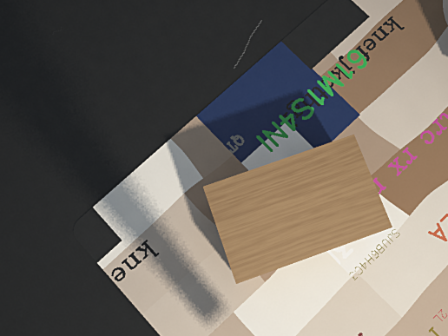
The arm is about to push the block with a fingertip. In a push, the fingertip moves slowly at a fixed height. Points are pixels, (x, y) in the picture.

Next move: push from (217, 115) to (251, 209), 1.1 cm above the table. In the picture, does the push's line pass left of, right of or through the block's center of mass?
Left of it

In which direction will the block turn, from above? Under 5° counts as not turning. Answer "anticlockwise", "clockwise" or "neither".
anticlockwise
